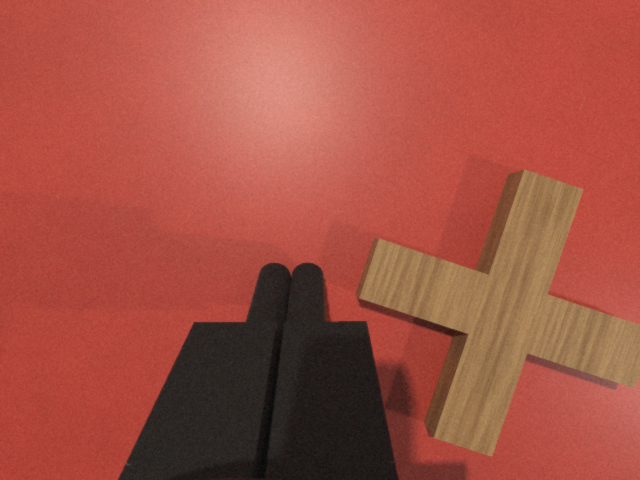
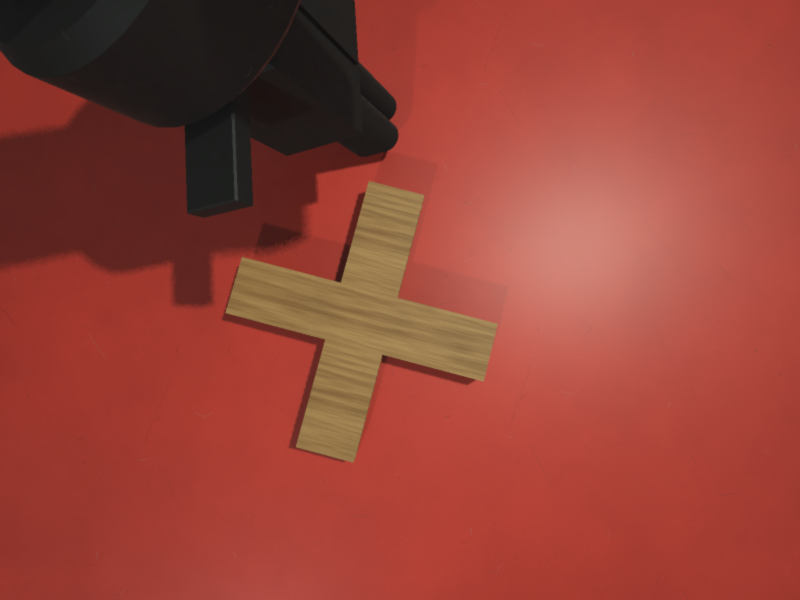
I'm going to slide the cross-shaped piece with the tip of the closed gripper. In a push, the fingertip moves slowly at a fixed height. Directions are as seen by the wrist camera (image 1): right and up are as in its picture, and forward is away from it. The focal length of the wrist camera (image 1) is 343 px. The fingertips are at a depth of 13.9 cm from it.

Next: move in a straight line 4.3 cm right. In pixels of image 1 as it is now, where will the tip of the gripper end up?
(398, 285)

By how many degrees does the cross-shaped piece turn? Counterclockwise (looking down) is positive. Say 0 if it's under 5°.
0

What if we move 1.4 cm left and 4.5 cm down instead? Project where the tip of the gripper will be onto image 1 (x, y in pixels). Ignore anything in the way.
(258, 394)
